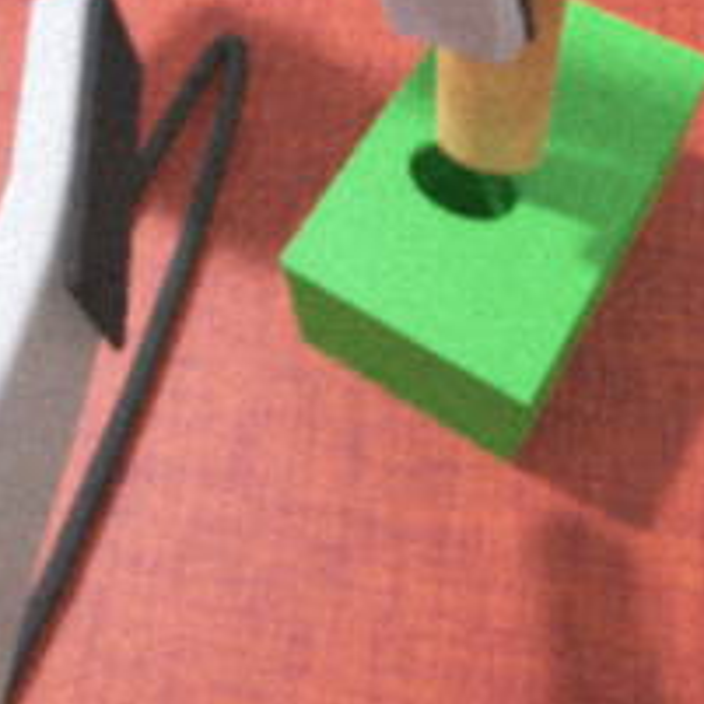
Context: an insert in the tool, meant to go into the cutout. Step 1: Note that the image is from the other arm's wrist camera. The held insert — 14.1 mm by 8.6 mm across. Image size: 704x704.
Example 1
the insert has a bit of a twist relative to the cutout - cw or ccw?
ccw

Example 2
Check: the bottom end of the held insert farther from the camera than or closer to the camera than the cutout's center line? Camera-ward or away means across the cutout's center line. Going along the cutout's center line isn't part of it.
farther

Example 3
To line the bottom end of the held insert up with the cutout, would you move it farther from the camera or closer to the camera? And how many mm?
closer, 3.2 mm
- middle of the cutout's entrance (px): (463, 179)
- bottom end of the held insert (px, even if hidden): (489, 144)
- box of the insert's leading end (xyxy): [442, 118, 538, 171]
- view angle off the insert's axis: 29°
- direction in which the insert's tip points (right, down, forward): [0.09, 0.51, 0.86]
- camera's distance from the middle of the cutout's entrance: 15.2 cm
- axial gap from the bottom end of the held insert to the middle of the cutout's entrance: 4.6 mm
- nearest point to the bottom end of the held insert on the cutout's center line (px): (464, 163)
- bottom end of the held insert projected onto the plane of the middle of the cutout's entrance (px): (488, 161)
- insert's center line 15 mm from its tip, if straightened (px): (496, 85)
